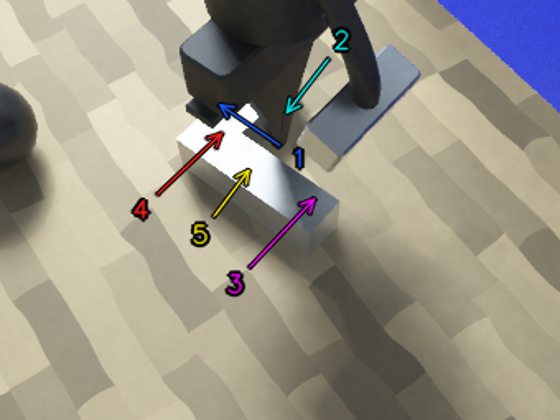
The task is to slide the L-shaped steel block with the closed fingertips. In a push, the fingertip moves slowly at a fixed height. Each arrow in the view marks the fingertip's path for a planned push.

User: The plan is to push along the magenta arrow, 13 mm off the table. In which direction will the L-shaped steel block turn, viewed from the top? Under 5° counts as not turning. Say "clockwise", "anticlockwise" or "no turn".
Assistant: anticlockwise
